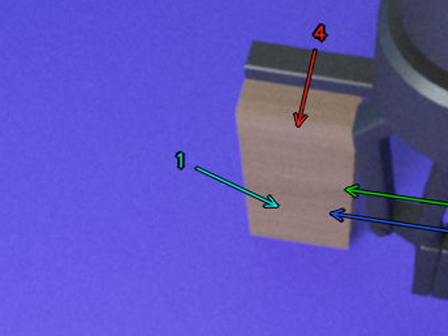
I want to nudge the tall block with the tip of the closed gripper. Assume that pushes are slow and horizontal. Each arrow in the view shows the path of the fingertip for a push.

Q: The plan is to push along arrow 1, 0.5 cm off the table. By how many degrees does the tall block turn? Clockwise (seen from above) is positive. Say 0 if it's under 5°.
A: 0
